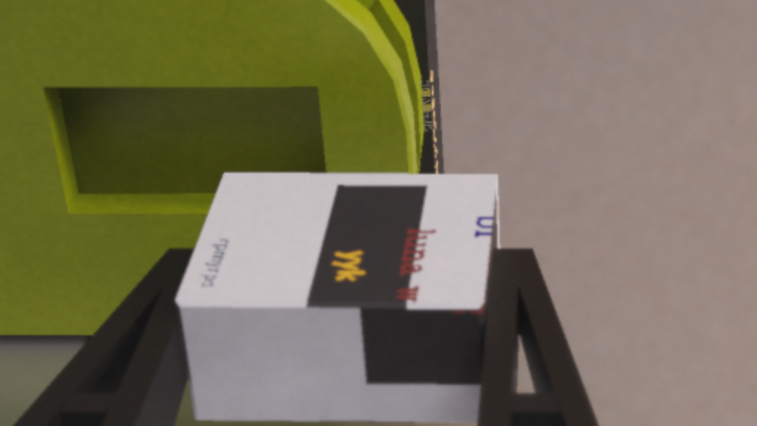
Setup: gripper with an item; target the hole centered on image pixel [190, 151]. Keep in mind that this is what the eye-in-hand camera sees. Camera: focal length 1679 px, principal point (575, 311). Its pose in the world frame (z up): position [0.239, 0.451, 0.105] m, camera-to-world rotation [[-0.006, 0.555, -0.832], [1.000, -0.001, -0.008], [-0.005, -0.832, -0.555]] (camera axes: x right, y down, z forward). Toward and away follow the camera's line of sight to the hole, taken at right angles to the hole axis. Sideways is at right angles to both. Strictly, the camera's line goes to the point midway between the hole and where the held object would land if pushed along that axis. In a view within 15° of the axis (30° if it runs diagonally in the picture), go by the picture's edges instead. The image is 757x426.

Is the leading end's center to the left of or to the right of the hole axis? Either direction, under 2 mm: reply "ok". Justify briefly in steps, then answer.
Leading end at (366, 228), hole at (190, 151)
Gap along the axis ≈ 15.1 mm
Pushed straight in, it lands at (382, 152)
Its miss has a component of 183.7 px to the right
Scale that way ≈ 9.98 px/mm
Offset = 183.7 / 9.98 = 18.4 mm
Answer: right
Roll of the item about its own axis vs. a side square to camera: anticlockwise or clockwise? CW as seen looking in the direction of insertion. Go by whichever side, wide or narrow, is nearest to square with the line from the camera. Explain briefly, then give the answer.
Across its leading end, its midline runs from (232, 227) to (499, 230)
Square to the camera, that would run from (233, 198) to (495, 258)
So it's rolled about 15° anticlockwise
Answer: anticlockwise
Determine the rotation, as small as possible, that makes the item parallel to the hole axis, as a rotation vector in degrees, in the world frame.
[0, 0, 1]
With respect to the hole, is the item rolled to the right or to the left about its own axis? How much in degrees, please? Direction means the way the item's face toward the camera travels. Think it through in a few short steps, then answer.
Across its leading end, its midline runs from (232, 227) to (499, 230)
Matched to the hole, that would run from (232, 228) to (499, 229)
So it's rolled about 0°
Answer: 0°
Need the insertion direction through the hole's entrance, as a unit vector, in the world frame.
[-1.00, 0.00, 0.00]
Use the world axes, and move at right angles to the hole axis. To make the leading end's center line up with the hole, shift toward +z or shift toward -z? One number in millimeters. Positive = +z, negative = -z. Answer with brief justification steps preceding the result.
Move to the right ≈ -18.4 mm, along [0.00, 0.94, -0.35]
Move away from the viewer ≈ 6.8 mm, along [0.00, -0.35, -0.94]
z: -18.4 × -0.35 + 6.8 × -0.94 = 0.0 mm
Answer: 0.0
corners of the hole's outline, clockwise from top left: (43, 87), (317, 86), (330, 213), (68, 213)
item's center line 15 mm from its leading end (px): (345, 318)
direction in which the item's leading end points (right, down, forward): [0.02, -0.56, 0.83]
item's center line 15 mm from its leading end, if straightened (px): (347, 317)
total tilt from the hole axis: 1°
